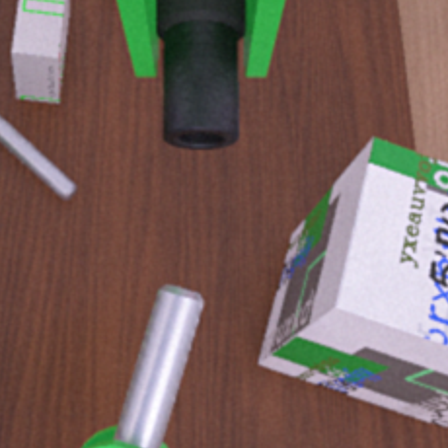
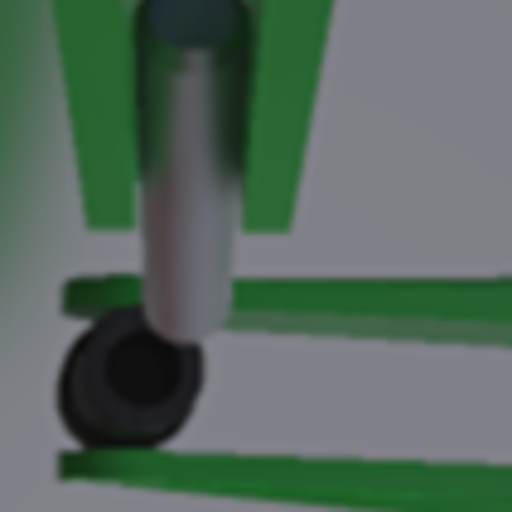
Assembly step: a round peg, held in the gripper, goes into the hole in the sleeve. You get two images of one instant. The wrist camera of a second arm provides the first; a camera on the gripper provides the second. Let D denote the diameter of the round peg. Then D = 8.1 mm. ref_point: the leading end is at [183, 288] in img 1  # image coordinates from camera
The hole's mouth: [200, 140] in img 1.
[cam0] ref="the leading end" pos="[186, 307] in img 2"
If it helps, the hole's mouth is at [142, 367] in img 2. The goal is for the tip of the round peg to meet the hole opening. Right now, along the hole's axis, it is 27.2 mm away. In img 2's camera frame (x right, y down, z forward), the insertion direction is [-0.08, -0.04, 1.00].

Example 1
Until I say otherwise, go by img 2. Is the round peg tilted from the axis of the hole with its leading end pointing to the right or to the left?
right
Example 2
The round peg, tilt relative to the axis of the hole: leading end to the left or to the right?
right
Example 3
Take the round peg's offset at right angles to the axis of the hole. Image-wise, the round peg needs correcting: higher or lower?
Lower
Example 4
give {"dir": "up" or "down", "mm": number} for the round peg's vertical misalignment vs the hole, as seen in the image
{"dir": "up", "mm": 3.0}
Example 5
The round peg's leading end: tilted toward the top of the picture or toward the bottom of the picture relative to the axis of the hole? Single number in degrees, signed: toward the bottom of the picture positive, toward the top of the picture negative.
+16.8
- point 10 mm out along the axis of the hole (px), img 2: [150, 358]
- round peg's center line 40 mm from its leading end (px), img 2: [191, 81]
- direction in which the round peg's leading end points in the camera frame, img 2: [0.01, 0.25, 0.97]
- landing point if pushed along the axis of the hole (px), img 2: [161, 339]
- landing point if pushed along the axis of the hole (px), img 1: [183, 137]
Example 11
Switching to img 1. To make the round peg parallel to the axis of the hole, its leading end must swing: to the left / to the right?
left
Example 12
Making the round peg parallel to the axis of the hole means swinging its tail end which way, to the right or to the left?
right
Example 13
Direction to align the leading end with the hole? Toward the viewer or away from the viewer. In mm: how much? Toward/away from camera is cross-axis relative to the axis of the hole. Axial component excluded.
away, 1.9 mm
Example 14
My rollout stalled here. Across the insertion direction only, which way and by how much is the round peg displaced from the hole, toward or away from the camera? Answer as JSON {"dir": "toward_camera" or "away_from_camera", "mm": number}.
{"dir": "toward_camera", "mm": 1.9}
